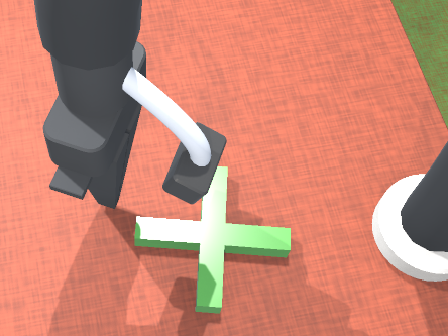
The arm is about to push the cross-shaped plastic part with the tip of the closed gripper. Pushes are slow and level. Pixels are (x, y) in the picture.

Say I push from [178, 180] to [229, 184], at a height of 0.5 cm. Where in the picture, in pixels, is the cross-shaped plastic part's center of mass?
[211, 237]

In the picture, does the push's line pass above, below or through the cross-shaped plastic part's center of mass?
Above it

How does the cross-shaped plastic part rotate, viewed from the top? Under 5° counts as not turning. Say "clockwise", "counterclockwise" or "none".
clockwise
